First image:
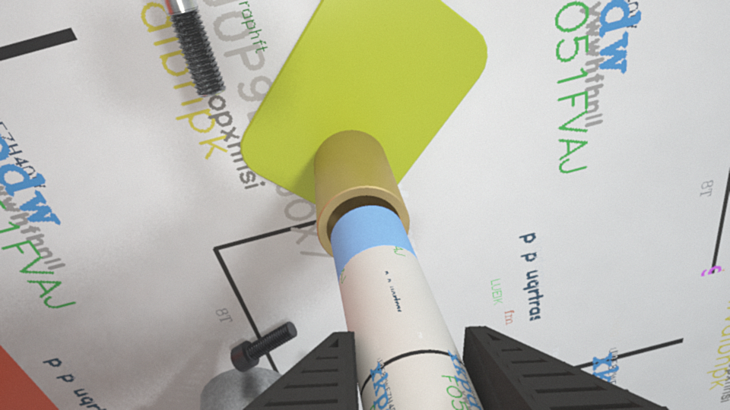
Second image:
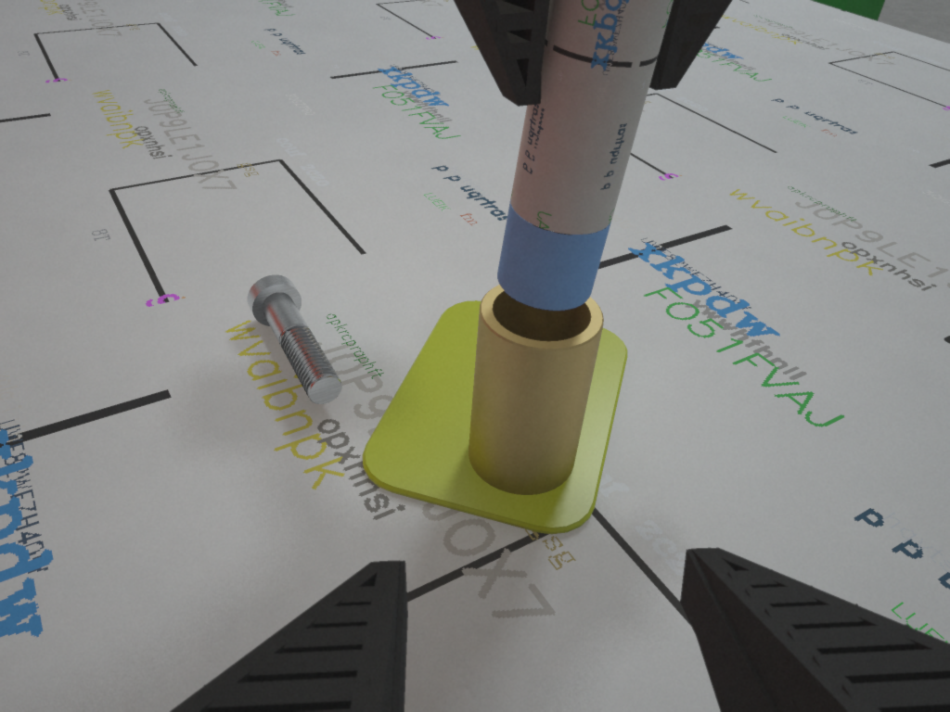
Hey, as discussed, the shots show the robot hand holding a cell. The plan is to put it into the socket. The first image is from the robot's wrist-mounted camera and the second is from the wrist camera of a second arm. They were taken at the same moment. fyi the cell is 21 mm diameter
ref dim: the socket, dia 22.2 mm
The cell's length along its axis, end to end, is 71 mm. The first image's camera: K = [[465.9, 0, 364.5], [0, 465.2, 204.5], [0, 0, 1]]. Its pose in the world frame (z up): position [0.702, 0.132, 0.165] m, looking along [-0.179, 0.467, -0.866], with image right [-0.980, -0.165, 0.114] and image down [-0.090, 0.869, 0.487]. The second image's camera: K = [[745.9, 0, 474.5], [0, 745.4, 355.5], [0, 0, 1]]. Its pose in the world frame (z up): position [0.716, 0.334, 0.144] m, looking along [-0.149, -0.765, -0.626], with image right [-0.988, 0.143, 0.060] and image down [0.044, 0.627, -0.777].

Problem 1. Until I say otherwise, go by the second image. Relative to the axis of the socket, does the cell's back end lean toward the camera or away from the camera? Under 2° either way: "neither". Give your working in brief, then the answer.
If it were straight, the cell would be seen about 57° from end-on
It's seen about 57° from end-on
Its back end leans 57 - 57 = 0°
So: neither
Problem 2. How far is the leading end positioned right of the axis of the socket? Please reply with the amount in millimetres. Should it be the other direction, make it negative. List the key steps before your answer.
Leading end at [544, 282], socket at [541, 311]
Gap along the axis ≈ 6.6 mm
Pushed straight in, it lands at [540, 307]
Its miss has a component of 1.5 px left
Scale that way ≈ 4.48 px/mm
Offset = 1.5 / 4.48 = 0.3 mm
So: -0.3
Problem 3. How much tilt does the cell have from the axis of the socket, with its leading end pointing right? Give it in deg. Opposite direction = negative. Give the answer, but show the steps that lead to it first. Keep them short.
Leading end at [544, 282]
50 mm back along its center line: [597, 49]
If it were straight, that would be at [577, 46]
The difference has a component of 20.1 px right
At about 5.68 px/mm, that's 20.1 / 5.68 = 3.5 mm
Its back end leans asin(3.5 / 50) = 4° that way, so its leading end points left
So: -4
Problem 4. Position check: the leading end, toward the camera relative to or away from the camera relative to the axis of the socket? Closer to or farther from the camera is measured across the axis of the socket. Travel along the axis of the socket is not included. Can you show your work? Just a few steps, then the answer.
The second image: leading end at [544, 282], socket at [541, 311]
The first image: leading end at [367, 236], socket at [363, 228]
Let g be the gap along the axis, d the offset away from the second image's camera, and s the offset to the right in the second image
s ≈ -0.3 mm
In the second image it looks 6.2 mm out along the axis: 0.82 g + 0.57 d = 6.2
In the first image it looks 2.5 mm out along the axis: 0.54 g - 0.68 d + 0.5 s = 2.5
Solving: g = 6.6 mm, d = 1.4 mm
So: Away
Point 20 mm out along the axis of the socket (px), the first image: [372, 268]
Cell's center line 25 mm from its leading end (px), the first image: [386, 296]
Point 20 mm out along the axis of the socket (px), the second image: [552, 232]
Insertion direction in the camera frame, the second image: [-0.06, 0.78, 0.63]
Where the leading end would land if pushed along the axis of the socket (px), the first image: [364, 224]
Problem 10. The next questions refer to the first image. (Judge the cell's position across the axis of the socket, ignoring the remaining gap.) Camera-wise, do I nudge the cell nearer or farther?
farther
